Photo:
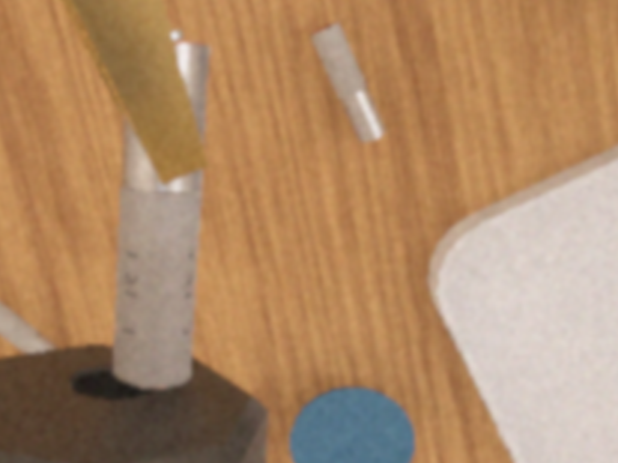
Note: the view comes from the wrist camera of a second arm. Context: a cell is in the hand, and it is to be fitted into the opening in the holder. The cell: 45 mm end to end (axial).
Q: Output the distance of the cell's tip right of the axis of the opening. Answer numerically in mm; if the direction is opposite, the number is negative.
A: 5.3
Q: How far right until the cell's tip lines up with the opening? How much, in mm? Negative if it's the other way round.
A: -5.3
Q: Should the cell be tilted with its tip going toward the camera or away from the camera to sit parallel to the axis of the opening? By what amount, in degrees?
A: away, 1°
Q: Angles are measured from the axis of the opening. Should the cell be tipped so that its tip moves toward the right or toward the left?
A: Its tip should move toward the right.
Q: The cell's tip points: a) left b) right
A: a
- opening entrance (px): (112, 381)
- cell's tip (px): (151, 374)
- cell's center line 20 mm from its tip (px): (158, 229)
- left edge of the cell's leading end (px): (114, 372)
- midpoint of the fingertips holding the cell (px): (173, 163)
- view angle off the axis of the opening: 68°
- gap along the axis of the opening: 1.0 mm
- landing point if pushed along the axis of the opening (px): (151, 381)
